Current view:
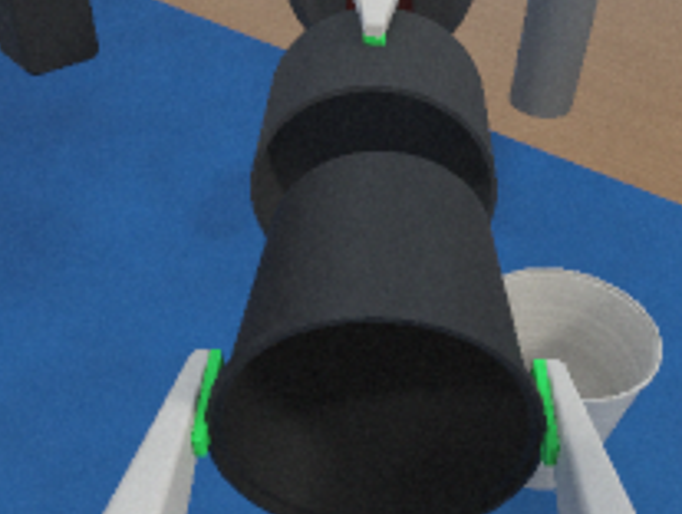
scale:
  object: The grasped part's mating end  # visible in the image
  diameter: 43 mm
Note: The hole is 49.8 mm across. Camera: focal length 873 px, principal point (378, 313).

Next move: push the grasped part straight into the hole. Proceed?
Yes. It's lined up and straight, so slide it straight in.
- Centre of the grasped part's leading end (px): (380, 246)
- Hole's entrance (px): (373, 197)
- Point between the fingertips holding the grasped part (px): (377, 361)
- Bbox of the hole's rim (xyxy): [256, 91, 491, 286]
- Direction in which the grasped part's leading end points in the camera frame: [0.02, -0.67, 0.74]
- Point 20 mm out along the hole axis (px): (371, 256)
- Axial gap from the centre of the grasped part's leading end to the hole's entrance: 19.3 mm
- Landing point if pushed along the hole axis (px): (382, 190)
